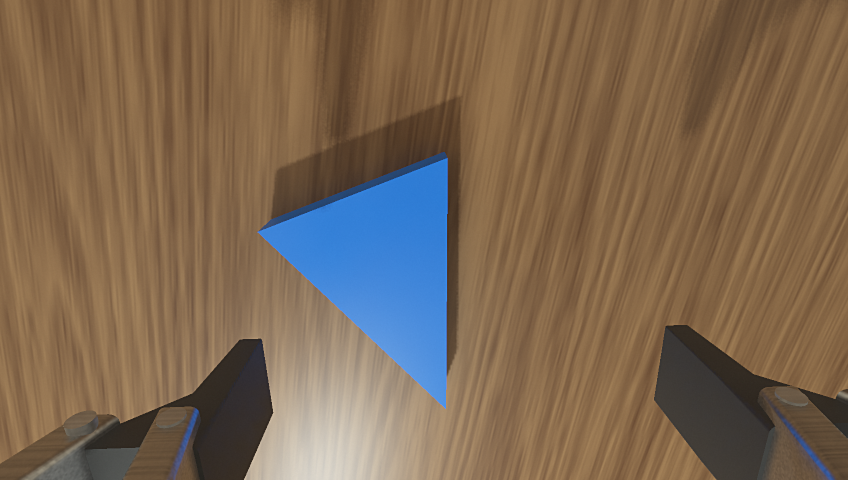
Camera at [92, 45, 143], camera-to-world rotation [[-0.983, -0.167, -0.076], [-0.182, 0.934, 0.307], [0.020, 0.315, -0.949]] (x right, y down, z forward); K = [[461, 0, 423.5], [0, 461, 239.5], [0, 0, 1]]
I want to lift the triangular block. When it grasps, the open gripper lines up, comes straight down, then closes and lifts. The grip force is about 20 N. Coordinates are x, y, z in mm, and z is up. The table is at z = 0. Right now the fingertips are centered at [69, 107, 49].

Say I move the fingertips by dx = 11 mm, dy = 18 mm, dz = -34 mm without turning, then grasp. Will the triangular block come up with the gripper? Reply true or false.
false
